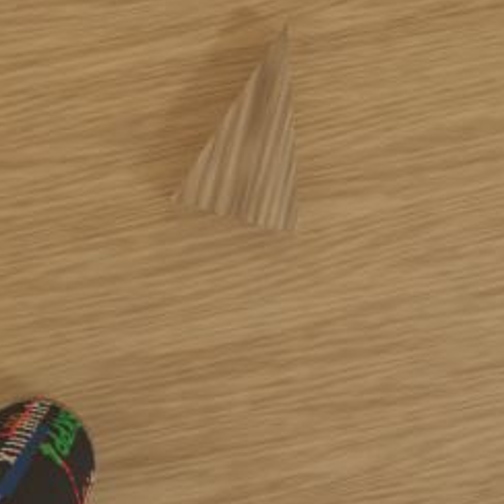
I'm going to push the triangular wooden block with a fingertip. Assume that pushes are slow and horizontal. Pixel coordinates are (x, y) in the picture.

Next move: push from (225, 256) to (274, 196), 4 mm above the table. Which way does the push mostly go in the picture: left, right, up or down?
up

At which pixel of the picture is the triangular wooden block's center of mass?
(251, 152)

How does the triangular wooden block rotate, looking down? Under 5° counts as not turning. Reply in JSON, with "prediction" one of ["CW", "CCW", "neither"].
{"prediction": "CCW"}
